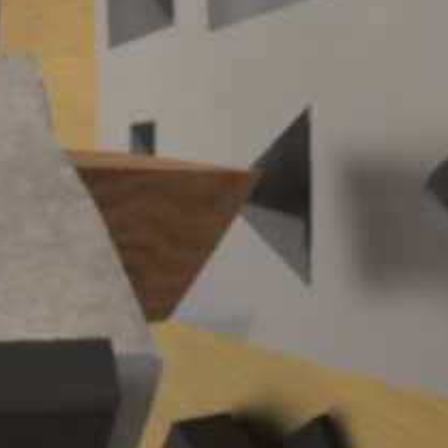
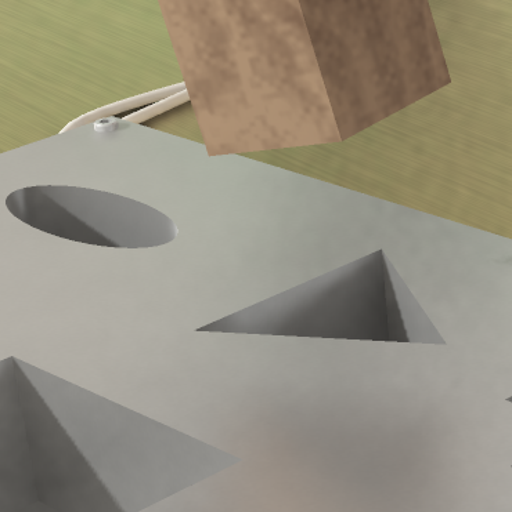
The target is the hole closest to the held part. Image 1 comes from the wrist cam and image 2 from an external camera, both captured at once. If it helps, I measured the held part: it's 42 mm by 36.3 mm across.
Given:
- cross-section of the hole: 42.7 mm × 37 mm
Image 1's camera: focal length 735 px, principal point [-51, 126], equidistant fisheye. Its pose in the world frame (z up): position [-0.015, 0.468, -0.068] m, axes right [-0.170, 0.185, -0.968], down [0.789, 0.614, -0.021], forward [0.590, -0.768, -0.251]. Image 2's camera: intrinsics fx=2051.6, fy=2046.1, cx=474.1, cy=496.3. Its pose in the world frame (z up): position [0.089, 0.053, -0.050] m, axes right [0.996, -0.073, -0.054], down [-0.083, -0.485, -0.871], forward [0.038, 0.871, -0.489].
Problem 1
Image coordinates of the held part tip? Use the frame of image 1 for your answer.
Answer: [181, 215]
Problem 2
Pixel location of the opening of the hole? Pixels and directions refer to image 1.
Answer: [278, 196]
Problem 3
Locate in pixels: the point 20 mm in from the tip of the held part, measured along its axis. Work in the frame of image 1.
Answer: [118, 217]
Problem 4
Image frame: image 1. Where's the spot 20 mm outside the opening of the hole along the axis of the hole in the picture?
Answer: [213, 198]
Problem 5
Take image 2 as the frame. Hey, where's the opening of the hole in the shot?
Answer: [340, 306]
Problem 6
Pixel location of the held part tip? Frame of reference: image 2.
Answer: [333, 126]
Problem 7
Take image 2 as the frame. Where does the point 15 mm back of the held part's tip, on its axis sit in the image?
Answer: [305, 34]
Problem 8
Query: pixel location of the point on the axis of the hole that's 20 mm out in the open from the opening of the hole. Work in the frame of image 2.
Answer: [330, 192]
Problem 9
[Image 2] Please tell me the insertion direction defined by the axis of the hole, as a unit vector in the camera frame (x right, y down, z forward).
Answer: [0.05, 0.87, 0.49]
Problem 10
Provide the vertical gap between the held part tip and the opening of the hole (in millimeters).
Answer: 30 mm
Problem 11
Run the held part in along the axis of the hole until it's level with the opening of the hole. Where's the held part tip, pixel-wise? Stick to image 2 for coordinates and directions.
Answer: [349, 297]
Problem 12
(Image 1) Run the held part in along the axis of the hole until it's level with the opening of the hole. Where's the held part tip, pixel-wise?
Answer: [282, 210]
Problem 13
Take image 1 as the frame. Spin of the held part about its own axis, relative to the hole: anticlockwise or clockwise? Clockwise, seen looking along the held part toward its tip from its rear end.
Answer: Clockwise
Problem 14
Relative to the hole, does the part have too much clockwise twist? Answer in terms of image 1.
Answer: Yes.
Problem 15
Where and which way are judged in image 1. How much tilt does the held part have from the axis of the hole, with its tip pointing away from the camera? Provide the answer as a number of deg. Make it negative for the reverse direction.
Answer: +17.5
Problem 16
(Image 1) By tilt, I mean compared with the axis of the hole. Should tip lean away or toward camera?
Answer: toward
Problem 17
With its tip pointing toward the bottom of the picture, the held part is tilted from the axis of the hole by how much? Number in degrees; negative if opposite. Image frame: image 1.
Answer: +0.1
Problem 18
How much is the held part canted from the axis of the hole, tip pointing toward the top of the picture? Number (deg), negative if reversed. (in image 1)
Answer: -0.1
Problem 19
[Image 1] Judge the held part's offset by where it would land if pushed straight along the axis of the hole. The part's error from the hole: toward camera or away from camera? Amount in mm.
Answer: Toward camera, 1 mm.
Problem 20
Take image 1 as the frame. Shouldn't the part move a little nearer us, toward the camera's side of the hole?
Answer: No
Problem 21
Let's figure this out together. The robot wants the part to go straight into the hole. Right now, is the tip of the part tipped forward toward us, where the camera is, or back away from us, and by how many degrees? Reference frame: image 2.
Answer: Forward toward us, 12.8 degrees.
